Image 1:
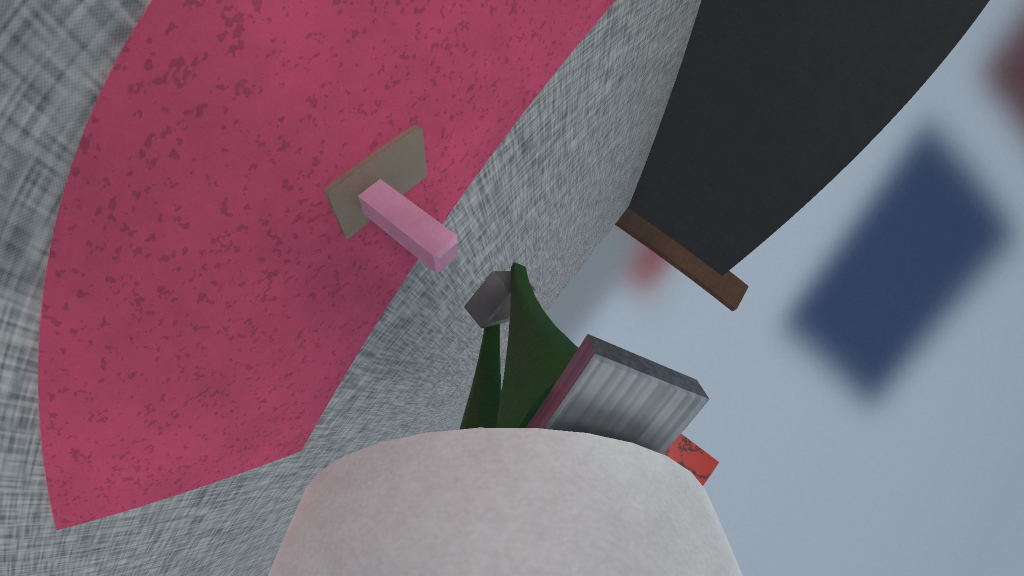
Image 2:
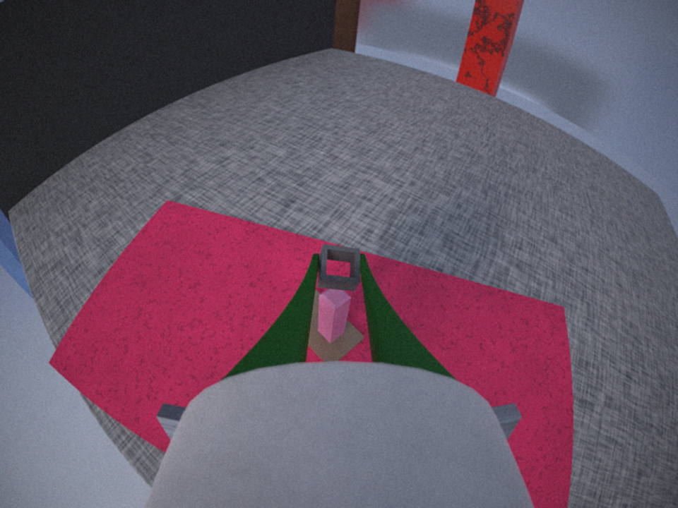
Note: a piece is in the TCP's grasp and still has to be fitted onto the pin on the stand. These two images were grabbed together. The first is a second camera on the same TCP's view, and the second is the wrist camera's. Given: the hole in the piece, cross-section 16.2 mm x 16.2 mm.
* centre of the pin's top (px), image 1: (449, 256)
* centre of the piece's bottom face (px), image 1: (491, 288)
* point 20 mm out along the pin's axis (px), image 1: (481, 281)
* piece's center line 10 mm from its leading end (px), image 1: (505, 304)
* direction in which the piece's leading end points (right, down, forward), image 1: [-0.61, -0.71, 0.34]
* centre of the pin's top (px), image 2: (335, 294)
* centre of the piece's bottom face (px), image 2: (336, 272)
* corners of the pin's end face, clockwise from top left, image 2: (323, 293), (335, 284), (347, 295), (334, 305)
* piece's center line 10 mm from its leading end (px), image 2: (340, 265)
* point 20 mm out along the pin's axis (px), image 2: (337, 277)
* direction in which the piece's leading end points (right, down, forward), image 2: [-0.21, 0.49, 0.85]
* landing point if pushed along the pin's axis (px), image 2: (333, 295)
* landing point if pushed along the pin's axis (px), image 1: (449, 255)

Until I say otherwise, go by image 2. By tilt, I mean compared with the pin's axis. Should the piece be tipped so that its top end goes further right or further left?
left

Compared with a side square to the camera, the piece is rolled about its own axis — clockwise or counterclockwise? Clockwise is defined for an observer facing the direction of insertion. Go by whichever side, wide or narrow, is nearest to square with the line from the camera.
counterclockwise

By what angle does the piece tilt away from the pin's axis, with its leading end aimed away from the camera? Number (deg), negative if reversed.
9.1

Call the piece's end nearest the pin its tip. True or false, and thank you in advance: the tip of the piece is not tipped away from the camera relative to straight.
False

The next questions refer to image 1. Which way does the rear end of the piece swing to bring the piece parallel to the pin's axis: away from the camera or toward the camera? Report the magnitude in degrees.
5.7° away

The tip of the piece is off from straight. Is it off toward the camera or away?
away
